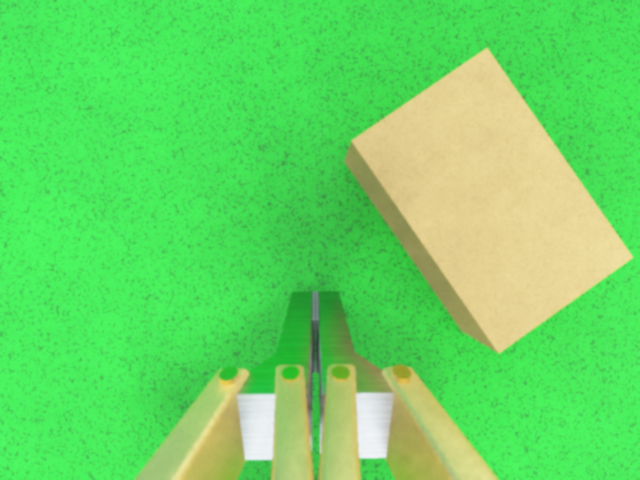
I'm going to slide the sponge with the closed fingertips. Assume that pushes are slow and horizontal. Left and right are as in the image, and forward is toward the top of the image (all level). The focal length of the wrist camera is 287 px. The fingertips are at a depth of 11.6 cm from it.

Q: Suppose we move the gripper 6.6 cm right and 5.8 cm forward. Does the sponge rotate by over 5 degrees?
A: Yes
